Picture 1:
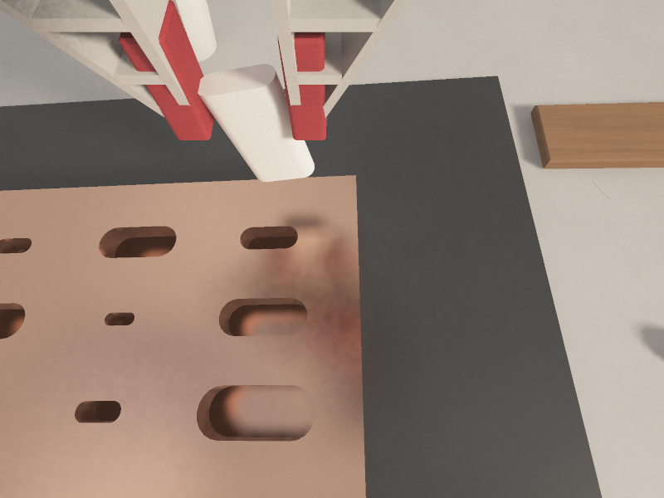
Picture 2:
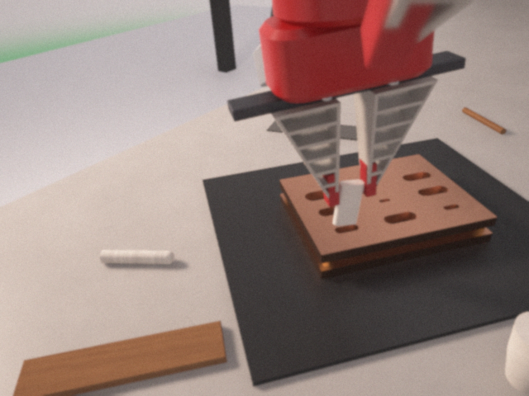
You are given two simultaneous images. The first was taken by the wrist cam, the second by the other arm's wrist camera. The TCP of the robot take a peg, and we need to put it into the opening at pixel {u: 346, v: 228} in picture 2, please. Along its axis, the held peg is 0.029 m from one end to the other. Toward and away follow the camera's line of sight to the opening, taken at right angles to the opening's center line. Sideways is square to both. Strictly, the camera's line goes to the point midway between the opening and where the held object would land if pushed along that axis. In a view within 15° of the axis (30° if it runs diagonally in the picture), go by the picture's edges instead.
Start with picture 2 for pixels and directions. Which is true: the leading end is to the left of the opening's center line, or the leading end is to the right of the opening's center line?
Left
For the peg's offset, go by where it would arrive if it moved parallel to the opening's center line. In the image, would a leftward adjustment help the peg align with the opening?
No
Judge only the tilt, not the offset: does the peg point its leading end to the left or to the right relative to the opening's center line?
Left
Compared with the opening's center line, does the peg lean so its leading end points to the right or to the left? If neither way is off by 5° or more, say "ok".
Left
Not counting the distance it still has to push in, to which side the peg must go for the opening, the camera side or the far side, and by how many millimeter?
To the far side, 13.8 mm.
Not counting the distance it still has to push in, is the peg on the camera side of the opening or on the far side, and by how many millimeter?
On the camera side, 13.8 mm.
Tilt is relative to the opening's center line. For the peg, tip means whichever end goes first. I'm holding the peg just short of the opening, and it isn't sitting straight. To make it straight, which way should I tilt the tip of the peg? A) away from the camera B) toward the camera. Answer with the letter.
A
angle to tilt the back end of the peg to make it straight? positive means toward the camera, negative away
+3.1°
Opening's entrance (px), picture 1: (268, 237)
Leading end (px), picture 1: (285, 170)
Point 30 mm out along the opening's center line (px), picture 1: (233, 178)
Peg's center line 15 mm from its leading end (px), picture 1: (263, 131)
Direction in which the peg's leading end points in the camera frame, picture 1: [0.19, 0.38, 0.91]
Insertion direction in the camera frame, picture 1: [0.08, 0.39, 0.92]
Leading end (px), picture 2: (344, 222)
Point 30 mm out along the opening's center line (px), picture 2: (348, 191)
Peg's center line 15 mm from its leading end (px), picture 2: (348, 202)
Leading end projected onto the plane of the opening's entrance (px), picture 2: (343, 241)
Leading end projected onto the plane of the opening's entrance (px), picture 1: (295, 200)
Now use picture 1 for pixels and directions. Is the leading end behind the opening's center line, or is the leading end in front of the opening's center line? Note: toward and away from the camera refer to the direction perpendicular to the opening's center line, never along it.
Behind
